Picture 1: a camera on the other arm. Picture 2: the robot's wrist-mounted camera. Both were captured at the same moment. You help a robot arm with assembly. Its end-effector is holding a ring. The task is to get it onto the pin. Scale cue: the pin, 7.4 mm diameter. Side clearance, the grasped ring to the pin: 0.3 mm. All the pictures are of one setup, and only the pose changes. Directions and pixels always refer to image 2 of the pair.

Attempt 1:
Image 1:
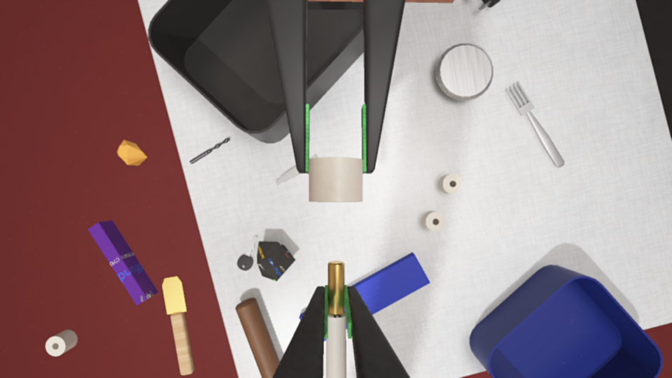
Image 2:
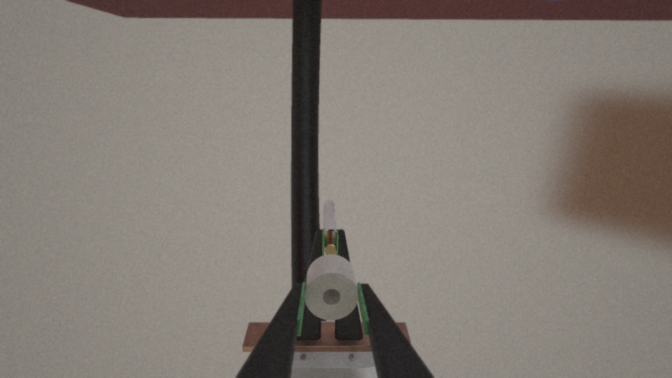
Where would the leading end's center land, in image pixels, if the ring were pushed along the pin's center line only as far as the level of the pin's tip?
(330, 252)

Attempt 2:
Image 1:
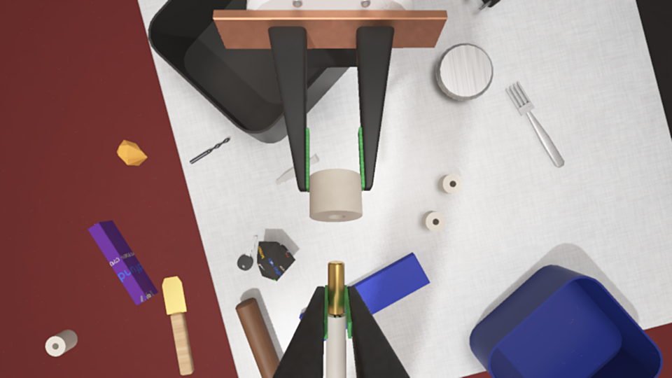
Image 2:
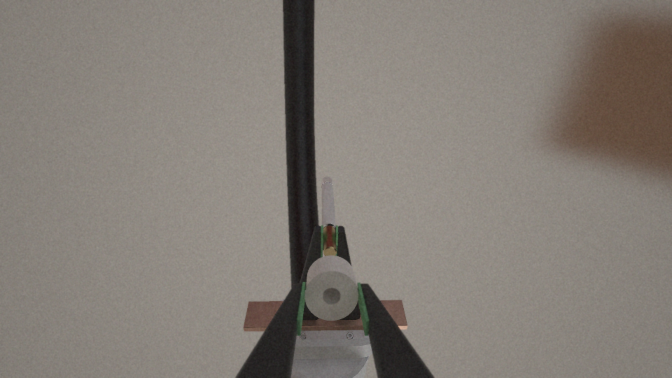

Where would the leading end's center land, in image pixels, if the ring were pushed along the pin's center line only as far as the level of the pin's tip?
(329, 252)

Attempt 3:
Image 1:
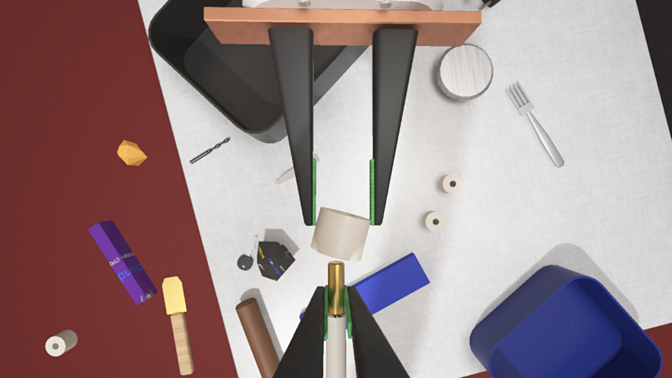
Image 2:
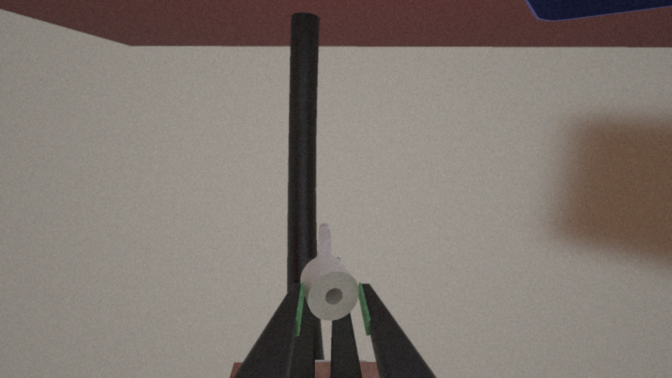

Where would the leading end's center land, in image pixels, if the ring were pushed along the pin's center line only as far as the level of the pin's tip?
(324, 274)
